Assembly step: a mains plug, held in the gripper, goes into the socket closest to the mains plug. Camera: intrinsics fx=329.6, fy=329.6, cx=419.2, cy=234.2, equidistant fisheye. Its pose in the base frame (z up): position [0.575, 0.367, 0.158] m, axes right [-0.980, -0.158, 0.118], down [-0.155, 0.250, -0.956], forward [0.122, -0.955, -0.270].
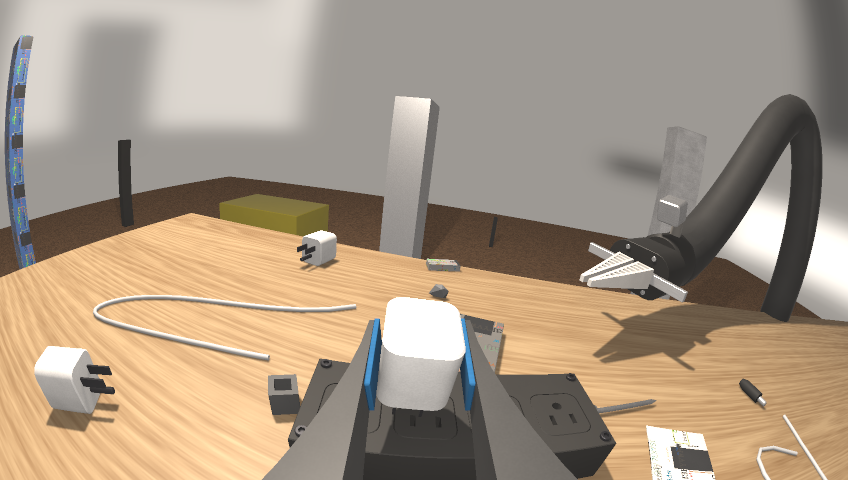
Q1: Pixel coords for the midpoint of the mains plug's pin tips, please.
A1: (407, 402)
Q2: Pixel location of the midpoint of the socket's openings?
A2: (425, 414)
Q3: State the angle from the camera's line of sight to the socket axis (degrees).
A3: 44
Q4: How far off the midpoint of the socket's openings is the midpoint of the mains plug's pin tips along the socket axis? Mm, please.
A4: 7 mm
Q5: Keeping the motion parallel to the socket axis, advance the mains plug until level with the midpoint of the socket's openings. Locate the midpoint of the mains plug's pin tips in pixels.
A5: (405, 411)
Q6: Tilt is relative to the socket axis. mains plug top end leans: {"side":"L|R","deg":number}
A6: {"side":"R","deg":3}
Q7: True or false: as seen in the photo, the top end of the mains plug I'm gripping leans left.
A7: False
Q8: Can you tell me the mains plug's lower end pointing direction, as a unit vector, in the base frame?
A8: [0.06, -0.15, -0.99]
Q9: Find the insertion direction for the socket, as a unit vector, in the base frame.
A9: [0.00, 0.00, -1.00]
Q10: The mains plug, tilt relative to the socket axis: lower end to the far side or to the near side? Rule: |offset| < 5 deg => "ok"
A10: far side
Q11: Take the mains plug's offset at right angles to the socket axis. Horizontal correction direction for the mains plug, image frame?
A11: right
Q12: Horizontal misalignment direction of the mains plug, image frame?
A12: left
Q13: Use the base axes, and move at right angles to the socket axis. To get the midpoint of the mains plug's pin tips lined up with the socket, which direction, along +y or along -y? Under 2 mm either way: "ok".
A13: ok
